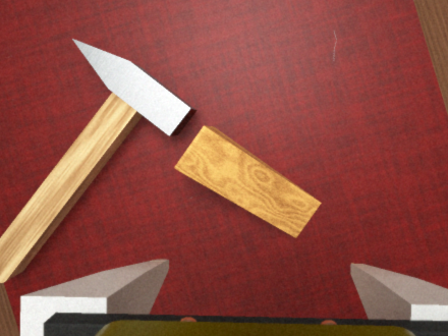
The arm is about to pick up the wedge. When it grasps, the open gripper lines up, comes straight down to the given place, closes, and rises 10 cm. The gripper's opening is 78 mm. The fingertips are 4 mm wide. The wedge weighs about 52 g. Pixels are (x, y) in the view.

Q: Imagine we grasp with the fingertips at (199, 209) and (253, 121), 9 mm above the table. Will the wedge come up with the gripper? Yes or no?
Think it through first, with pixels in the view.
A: Way in: clear.
The fingers overlap it by 29 mm from their tips.
Width at the pads: 34 mm
Once gripped, the pads press on it head-on.
Weight: about 52 g
Center of mass: (237, 173), 11 mm horizontally from the middle of where it's gripped
The pads can hold that.
Answer: Yes
